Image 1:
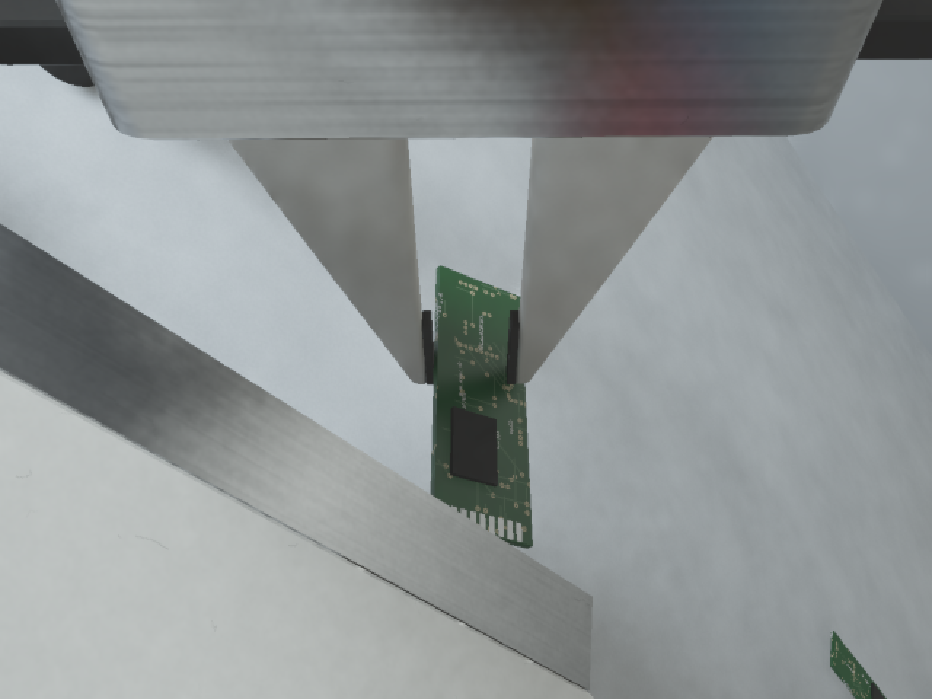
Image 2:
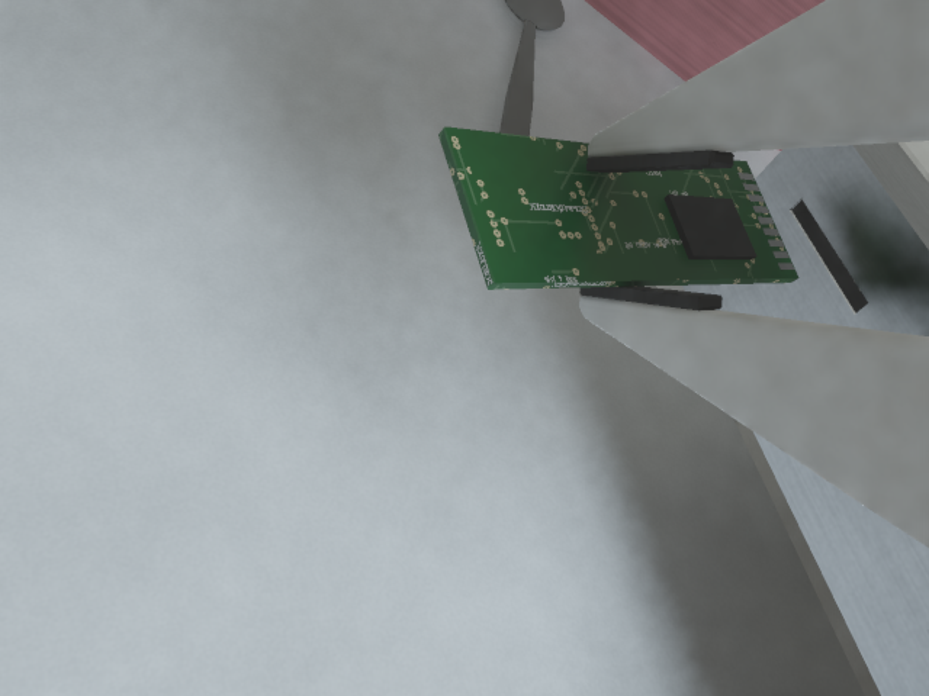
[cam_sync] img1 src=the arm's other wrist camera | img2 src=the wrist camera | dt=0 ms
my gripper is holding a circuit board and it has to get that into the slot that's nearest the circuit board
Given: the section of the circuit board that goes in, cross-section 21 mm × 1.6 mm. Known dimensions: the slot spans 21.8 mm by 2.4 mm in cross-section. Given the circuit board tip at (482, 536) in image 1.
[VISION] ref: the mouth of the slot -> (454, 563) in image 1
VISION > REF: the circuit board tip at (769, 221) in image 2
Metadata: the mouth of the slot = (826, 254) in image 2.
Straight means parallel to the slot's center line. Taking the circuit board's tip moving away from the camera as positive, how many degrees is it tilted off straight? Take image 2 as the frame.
8.6°
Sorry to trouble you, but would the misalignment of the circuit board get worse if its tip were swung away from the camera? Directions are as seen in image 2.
Yes
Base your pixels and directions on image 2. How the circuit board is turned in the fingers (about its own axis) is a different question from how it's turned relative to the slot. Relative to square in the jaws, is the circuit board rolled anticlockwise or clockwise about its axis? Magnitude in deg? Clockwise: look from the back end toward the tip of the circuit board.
32.0° anticlockwise
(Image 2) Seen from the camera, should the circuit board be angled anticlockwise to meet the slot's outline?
Yes
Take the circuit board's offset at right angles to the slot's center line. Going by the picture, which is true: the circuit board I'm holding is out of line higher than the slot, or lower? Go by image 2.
higher
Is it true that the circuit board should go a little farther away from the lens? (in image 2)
No
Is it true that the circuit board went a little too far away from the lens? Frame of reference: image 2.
Yes
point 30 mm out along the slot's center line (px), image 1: (477, 422)
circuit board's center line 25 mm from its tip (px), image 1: (481, 415)
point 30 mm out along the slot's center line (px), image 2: (684, 222)
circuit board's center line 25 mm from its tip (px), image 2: (660, 215)
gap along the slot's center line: 8 mm
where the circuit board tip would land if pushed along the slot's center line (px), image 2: (805, 229)
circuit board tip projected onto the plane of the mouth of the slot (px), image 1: (476, 579)
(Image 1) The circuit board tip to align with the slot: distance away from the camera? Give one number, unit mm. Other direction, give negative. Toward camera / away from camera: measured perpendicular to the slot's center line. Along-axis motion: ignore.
-5
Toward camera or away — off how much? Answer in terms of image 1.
5 mm away from the camera.
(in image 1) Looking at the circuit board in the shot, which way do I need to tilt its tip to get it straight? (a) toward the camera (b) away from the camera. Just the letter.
a
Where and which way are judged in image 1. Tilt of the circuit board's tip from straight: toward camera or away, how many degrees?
Away, 7.0°
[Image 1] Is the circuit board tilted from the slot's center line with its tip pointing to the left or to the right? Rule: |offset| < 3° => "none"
right
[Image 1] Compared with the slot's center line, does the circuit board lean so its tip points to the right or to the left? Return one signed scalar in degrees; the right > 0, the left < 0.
8.1
